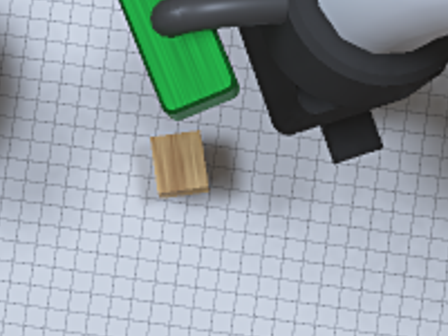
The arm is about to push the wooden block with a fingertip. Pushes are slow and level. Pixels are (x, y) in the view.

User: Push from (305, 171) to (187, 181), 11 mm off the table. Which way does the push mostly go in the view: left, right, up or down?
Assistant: left

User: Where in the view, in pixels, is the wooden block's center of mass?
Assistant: (180, 164)

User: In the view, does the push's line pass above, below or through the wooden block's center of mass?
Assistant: Below it

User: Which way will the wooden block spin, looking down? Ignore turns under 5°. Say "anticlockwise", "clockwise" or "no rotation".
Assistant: clockwise
